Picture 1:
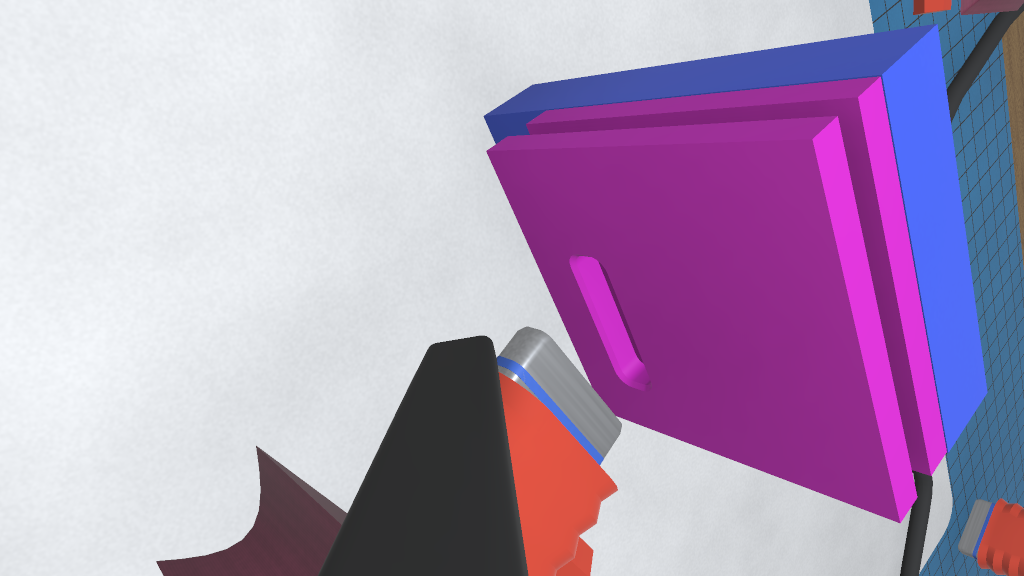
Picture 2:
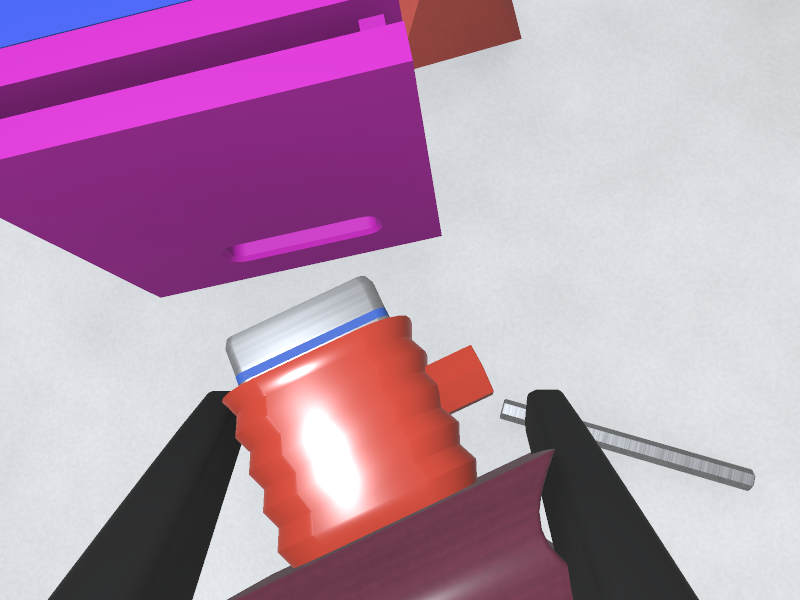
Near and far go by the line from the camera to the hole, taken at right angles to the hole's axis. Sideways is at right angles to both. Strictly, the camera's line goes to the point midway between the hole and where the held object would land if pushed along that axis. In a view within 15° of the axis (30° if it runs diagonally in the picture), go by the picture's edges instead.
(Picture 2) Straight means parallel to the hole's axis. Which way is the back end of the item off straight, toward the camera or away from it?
Toward the camera, by 3°.
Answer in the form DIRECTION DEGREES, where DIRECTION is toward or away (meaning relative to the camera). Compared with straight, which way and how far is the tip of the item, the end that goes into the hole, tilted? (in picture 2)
away 3
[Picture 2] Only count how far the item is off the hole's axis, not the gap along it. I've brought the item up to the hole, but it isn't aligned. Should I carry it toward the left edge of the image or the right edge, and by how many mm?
The right edge, 2.4 mm
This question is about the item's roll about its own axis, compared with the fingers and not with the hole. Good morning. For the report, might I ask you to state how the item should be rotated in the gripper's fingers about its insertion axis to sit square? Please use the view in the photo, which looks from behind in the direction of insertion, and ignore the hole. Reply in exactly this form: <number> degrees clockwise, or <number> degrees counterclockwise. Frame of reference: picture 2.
6 degrees clockwise
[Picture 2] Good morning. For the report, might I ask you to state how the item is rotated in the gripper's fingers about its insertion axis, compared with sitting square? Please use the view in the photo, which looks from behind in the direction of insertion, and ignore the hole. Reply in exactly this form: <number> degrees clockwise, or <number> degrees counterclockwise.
6 degrees counterclockwise
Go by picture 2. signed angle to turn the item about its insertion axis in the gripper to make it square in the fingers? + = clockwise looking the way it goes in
+6°
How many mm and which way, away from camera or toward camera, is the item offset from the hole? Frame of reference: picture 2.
4.9 mm toward the camera.
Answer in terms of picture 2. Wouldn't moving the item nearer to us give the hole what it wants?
No
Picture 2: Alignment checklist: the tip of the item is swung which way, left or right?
left
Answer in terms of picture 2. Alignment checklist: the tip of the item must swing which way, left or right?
right
